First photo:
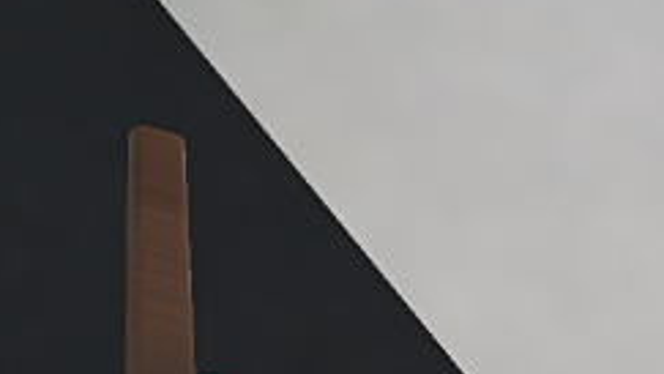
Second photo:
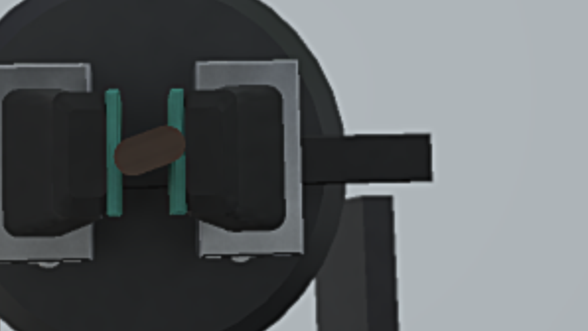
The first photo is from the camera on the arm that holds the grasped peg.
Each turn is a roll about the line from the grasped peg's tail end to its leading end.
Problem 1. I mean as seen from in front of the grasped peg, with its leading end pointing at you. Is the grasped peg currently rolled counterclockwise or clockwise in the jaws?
Counterclockwise

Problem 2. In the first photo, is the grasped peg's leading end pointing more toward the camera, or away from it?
Away

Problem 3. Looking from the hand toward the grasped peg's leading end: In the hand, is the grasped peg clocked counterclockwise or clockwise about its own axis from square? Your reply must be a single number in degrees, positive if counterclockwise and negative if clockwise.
-19
